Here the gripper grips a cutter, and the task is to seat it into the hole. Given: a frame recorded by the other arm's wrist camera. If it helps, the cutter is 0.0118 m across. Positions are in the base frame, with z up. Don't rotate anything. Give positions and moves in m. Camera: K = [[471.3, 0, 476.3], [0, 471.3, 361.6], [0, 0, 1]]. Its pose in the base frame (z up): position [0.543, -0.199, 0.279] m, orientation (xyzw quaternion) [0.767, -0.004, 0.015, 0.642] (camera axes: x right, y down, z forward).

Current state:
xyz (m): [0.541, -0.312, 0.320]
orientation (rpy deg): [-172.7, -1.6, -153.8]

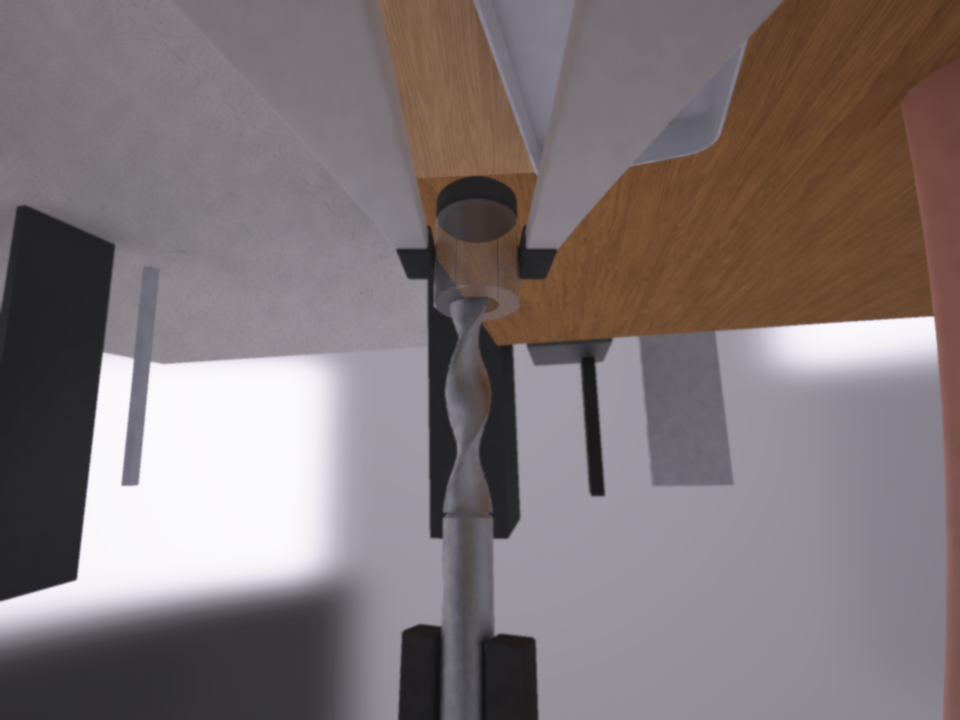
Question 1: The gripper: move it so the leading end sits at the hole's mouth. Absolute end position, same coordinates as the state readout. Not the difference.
[0.543, -0.314, 0.320]

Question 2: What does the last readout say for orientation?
[-172.7, -1.6, -153.8]
